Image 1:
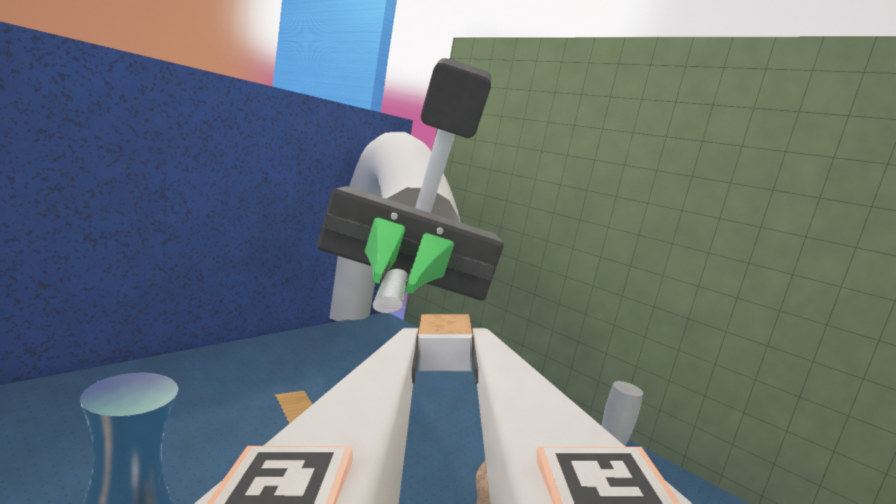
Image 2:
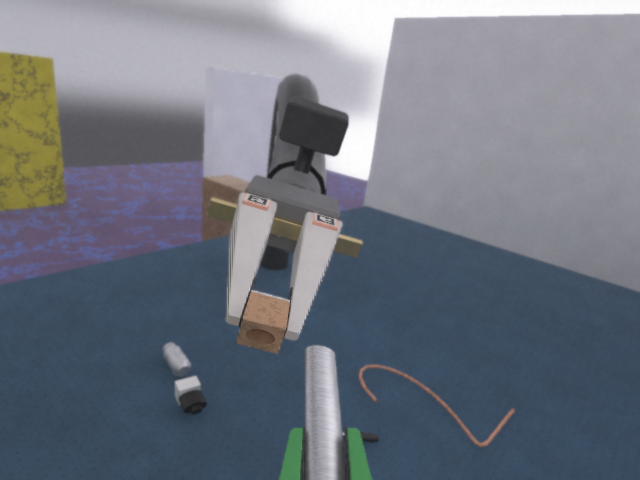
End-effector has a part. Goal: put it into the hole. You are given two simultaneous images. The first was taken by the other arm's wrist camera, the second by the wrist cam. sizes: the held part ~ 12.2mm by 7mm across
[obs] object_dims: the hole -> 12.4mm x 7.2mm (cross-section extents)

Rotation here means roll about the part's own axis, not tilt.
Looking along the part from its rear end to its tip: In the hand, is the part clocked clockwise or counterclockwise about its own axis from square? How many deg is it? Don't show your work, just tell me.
clockwise, 20°
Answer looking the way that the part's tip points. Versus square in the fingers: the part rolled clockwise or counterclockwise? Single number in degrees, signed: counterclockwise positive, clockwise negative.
-20
